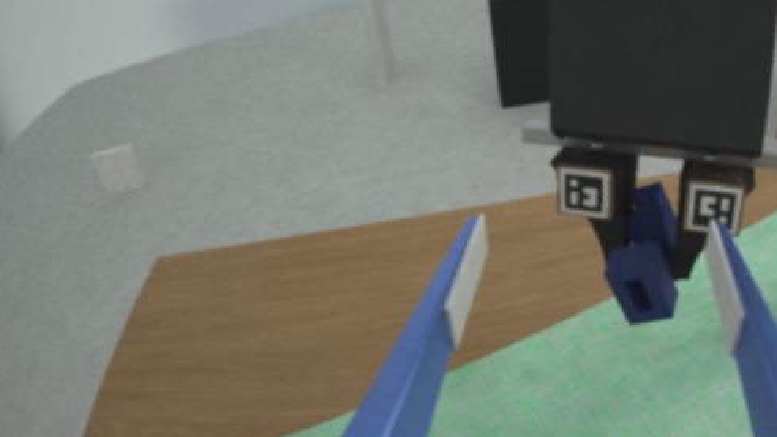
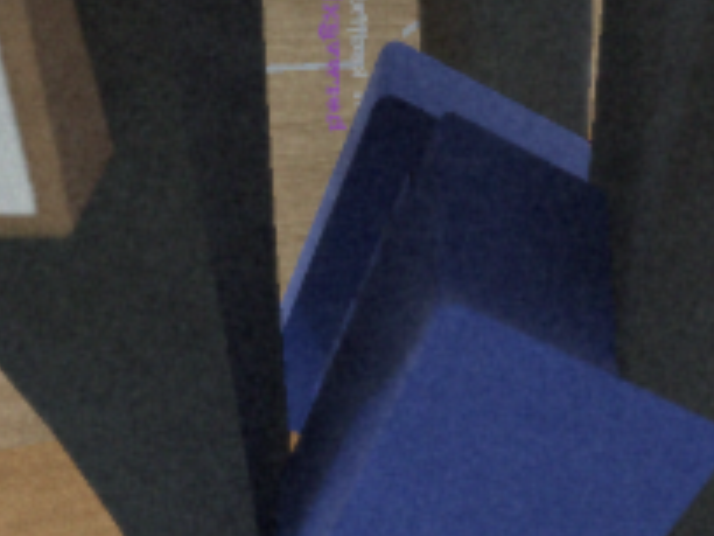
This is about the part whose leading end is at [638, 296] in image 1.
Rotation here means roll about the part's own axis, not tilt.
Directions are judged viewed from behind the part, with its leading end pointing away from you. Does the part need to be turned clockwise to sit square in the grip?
no
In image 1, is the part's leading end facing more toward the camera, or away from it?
toward
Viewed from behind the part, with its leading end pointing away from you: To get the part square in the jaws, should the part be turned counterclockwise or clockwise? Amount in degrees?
counterclockwise, 25 degrees
